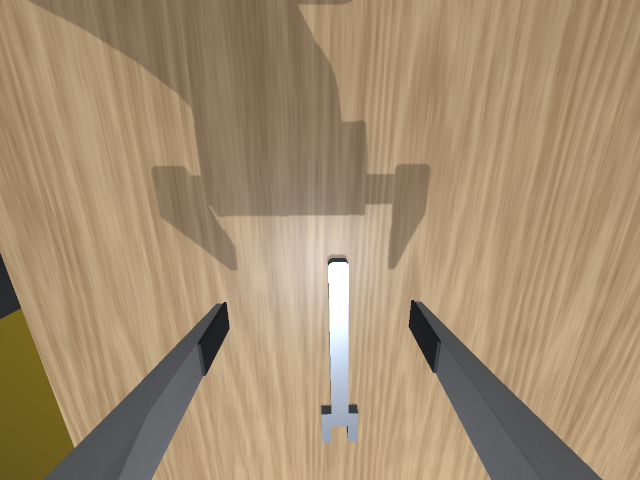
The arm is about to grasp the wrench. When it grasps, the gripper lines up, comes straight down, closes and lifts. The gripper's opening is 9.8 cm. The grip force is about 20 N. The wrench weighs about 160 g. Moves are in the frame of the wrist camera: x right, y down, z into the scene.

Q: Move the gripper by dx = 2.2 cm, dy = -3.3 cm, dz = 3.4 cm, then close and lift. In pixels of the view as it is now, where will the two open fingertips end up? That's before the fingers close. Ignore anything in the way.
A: (278, 251) and (425, 250)

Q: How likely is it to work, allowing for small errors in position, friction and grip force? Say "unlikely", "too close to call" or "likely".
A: too close to call

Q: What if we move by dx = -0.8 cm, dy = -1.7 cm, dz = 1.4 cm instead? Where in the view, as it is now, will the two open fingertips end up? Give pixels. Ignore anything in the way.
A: (223, 279) and (388, 278)

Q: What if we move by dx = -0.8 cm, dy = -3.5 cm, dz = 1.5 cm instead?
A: (222, 249) and (387, 247)

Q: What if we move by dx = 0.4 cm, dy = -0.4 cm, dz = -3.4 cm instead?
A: (209, 329) and (447, 327)

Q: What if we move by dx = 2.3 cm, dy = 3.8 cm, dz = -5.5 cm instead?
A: (241, 473) and (531, 470)
